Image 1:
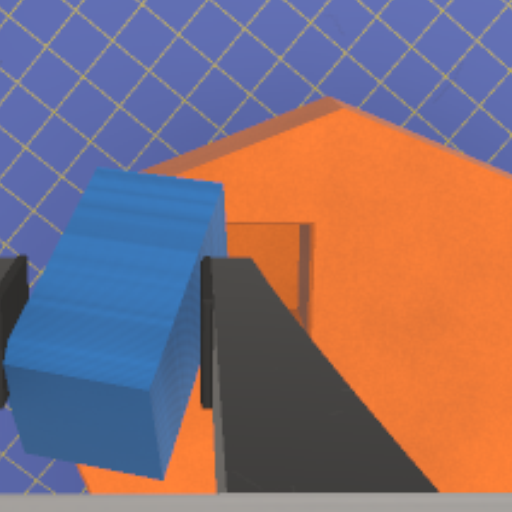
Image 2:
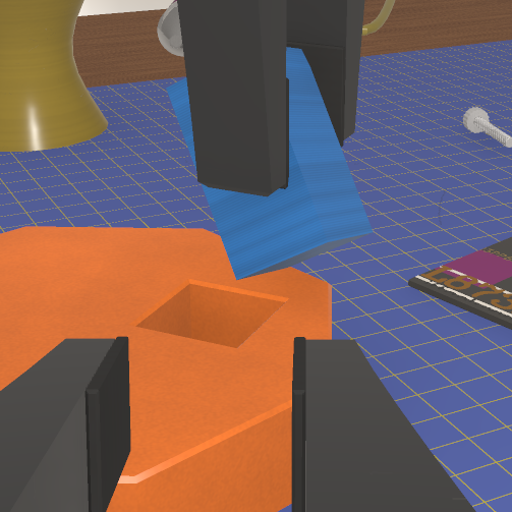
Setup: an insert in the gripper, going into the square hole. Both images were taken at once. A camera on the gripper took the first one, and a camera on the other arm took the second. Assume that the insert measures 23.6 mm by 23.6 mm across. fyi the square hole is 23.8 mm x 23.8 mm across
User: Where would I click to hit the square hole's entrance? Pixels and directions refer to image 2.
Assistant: [211, 311]
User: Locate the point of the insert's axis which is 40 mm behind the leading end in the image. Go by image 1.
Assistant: [93, 398]
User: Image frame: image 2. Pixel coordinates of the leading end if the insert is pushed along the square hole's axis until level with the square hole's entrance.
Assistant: [306, 293]
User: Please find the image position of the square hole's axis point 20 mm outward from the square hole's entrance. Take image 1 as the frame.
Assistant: [256, 318]
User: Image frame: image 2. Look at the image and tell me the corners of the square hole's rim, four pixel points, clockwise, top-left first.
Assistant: [133, 324], [189, 280], [285, 299], [235, 346]
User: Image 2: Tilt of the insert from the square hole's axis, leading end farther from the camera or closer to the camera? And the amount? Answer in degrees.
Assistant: Closer, 28.4°
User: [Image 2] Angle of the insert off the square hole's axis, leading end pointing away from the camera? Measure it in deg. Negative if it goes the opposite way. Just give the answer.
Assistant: -28.4
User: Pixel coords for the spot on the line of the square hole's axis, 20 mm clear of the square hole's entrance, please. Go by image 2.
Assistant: [209, 224]
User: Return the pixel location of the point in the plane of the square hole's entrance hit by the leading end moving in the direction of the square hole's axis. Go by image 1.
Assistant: [166, 210]
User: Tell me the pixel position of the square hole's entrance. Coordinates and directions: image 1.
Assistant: [249, 283]
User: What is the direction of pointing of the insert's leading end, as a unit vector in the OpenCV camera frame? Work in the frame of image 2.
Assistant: [0.35, 0.93, -0.09]
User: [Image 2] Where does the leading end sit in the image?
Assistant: [306, 255]
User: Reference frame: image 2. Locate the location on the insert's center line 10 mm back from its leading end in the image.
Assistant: [290, 213]
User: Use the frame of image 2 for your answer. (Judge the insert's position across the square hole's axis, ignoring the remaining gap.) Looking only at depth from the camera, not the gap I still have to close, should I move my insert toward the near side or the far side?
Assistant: Toward the near side.
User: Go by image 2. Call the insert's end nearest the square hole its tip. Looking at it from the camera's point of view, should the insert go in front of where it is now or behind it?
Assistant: front
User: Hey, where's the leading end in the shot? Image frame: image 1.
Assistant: [165, 222]
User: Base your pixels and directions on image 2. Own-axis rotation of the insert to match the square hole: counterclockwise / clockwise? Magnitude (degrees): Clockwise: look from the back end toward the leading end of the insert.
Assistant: 0.0°
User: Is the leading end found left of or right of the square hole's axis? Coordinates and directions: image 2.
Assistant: Right
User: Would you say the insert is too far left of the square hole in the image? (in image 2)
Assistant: No
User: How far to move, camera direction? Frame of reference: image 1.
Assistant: 15.9 mm away from the camera.
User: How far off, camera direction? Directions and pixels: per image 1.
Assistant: 15.9 mm too close to the camera.
